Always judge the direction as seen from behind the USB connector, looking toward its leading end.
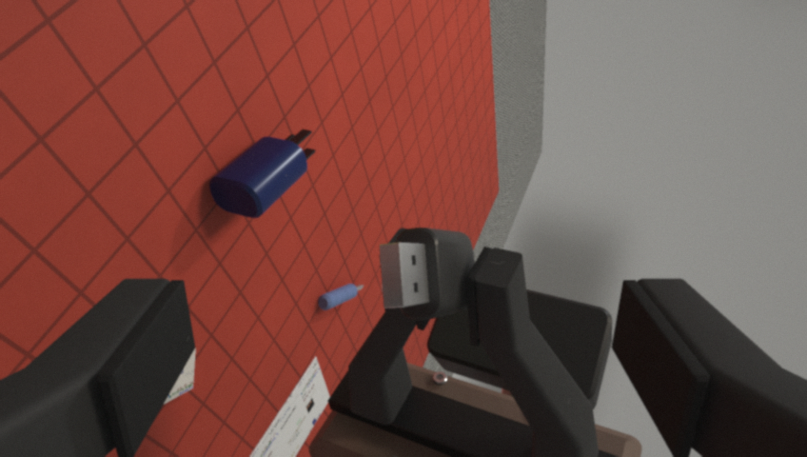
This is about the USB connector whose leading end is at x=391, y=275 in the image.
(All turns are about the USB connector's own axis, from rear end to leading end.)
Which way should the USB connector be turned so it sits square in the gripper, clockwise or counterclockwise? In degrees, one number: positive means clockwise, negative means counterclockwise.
-17
